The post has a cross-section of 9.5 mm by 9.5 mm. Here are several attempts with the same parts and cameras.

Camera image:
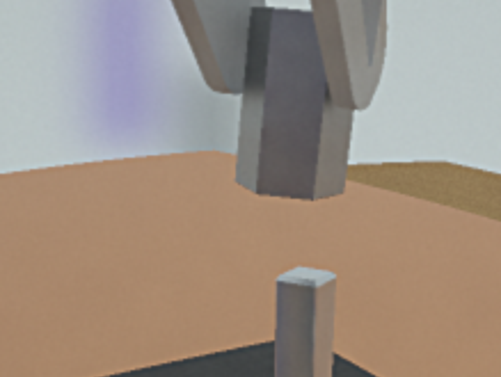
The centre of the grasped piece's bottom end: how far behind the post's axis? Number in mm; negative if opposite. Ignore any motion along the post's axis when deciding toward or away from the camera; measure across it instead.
-7.6
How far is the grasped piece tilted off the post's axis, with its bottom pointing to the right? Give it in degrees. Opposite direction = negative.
-4.1
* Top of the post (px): [306, 273]
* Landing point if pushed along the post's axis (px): [286, 283]

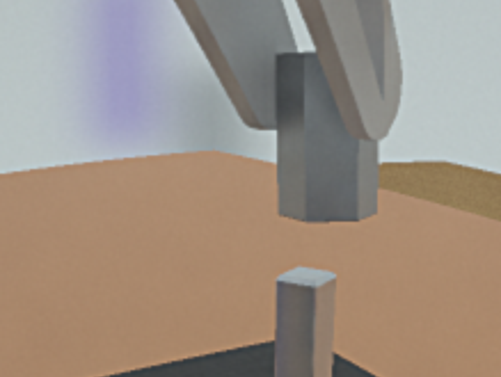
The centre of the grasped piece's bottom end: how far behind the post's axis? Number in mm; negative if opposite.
6.0
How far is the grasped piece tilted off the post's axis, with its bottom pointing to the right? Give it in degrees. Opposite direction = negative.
2.3
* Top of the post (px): [306, 273]
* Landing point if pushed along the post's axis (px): [325, 266]

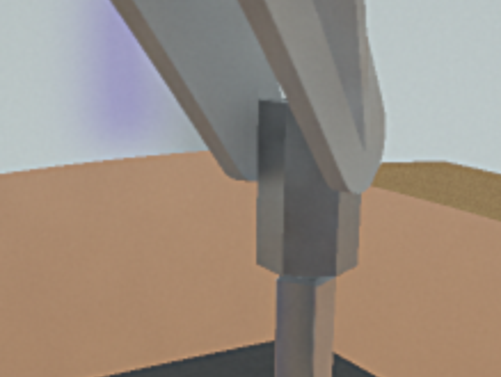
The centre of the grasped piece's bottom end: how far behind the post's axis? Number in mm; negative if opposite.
0.0
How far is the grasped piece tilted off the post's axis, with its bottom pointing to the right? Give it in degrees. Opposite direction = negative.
0.0
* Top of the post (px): [306, 273]
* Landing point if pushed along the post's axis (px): [306, 273]

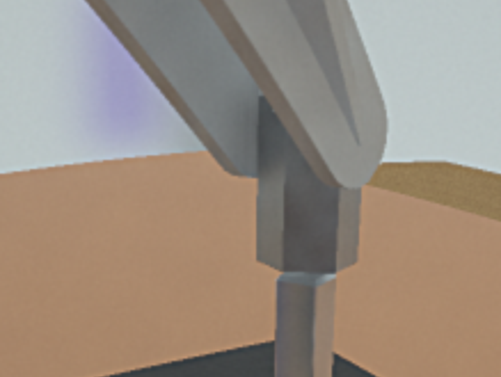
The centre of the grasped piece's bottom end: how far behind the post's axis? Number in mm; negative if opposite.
0.1
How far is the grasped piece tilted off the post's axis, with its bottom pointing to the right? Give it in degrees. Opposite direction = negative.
-0.1
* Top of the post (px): [306, 273]
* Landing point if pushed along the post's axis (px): [306, 273]
